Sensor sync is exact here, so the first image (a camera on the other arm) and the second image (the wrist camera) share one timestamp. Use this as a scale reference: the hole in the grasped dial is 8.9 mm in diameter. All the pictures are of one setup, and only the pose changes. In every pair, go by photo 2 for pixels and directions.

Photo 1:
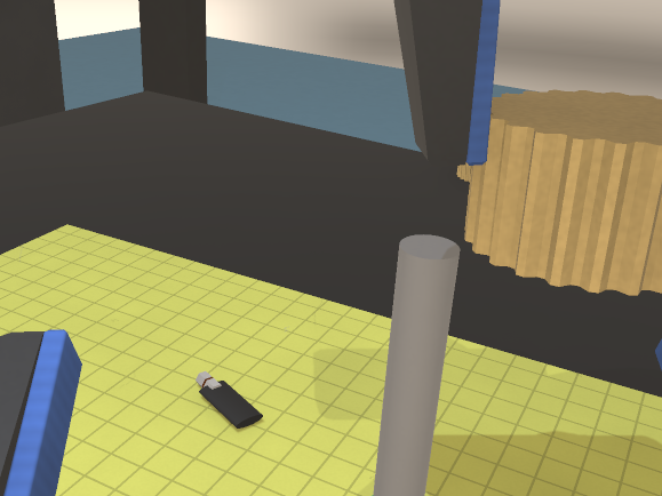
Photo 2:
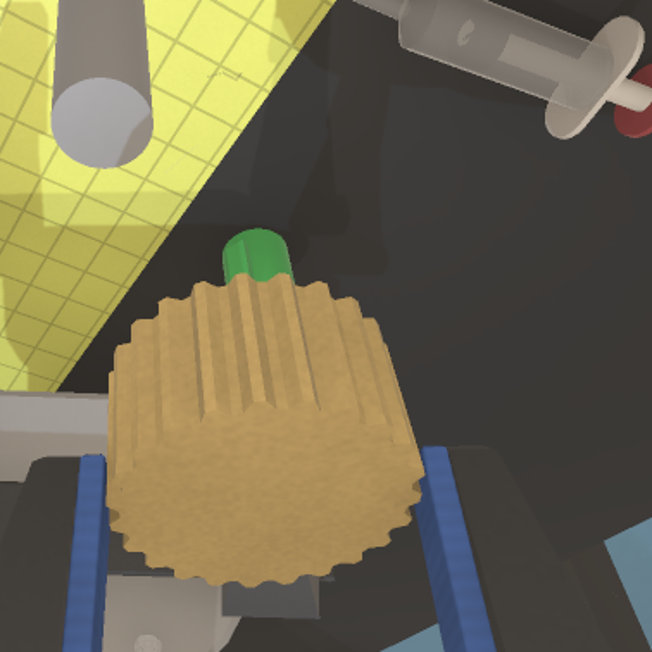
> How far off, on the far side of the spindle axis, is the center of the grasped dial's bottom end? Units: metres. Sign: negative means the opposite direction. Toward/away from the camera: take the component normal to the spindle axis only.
0.023
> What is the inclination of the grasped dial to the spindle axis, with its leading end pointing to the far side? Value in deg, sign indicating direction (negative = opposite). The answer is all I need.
3
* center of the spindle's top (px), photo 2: (102, 125)

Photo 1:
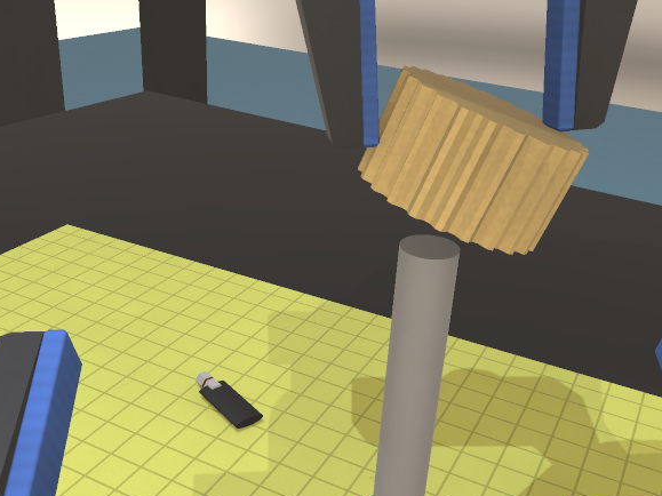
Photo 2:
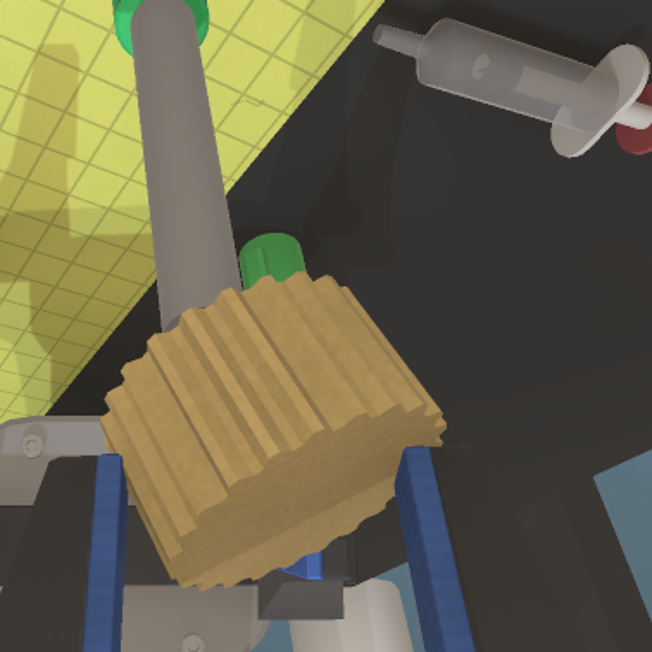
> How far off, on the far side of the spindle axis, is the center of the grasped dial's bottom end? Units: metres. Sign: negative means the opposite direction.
-0.001
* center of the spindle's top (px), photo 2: (205, 333)
